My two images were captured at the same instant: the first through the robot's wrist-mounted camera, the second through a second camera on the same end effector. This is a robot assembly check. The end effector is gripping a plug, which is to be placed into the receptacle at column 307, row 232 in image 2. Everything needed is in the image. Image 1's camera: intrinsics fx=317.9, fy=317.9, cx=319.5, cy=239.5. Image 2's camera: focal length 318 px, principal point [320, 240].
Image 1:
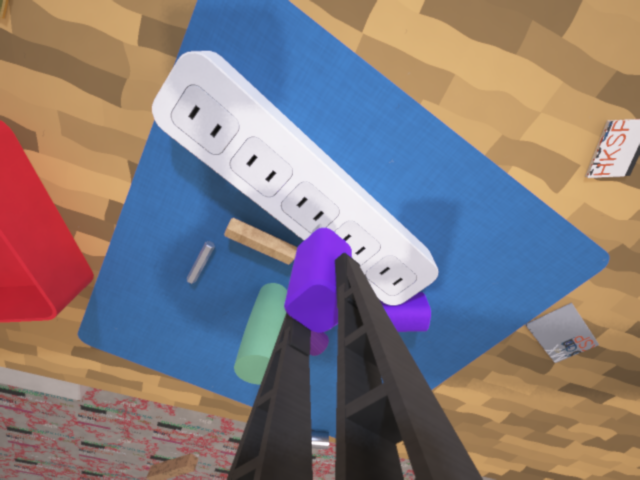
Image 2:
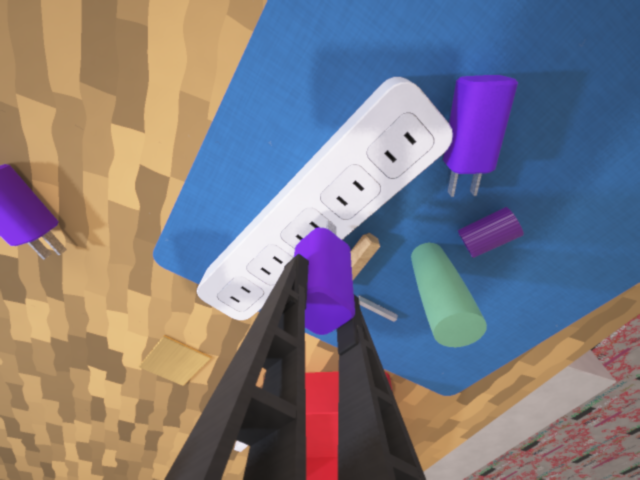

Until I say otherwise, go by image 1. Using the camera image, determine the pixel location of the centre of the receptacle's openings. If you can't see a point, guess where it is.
[310, 209]
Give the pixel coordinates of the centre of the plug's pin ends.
[325, 234]
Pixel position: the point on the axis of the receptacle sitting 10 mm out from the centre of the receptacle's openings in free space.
[309, 217]
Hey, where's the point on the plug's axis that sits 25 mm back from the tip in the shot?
[323, 259]
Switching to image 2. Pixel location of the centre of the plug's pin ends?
[323, 230]
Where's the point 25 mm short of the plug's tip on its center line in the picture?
[322, 259]
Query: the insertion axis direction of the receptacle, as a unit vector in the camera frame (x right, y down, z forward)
[0.02, -0.55, 0.83]
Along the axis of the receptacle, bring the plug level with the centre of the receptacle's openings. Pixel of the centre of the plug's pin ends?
[323, 219]
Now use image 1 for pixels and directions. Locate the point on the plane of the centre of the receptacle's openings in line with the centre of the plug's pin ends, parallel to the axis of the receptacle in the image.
[325, 223]
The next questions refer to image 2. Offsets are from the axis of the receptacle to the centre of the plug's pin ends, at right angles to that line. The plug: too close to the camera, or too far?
Too close
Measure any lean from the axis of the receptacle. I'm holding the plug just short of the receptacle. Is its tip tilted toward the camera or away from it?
Toward the camera.
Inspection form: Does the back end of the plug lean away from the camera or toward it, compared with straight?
The back end leans 2.1° away from the camera.
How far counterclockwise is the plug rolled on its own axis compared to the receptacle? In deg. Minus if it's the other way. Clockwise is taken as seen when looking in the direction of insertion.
0.0
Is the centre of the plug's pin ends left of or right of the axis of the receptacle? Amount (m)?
0.0089 m right
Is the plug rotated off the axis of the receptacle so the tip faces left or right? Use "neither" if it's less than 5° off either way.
neither
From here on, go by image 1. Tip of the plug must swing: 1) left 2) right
1
